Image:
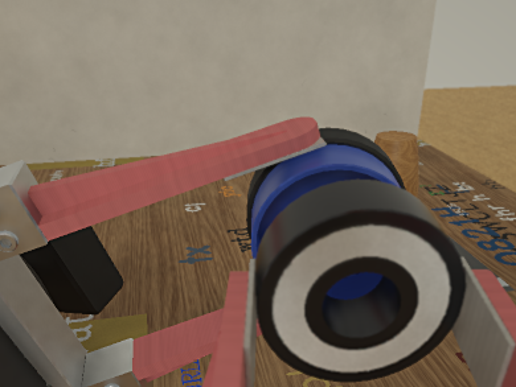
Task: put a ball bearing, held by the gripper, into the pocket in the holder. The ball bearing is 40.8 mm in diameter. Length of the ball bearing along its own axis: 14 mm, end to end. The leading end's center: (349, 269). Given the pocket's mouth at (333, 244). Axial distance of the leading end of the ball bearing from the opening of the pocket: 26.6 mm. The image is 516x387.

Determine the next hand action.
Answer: Shift the ball bearing 2 mm left and 8 mm away from the camera. Then guide it straight in.
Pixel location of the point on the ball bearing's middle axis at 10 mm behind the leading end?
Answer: (357, 295)
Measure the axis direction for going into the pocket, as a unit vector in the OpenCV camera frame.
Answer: [-0.03, -0.58, 0.81]
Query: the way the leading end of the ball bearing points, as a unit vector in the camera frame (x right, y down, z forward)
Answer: [-0.06, -0.58, 0.81]
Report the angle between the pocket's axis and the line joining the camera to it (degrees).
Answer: 29°
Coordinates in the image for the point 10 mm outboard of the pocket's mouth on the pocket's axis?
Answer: (338, 263)
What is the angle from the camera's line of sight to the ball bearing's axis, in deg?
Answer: 33°
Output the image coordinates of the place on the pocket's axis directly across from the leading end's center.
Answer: (347, 301)
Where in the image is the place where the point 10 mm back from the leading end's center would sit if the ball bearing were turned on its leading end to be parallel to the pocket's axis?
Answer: (356, 295)
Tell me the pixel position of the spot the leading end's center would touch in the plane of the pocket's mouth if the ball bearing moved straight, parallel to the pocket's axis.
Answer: (334, 216)
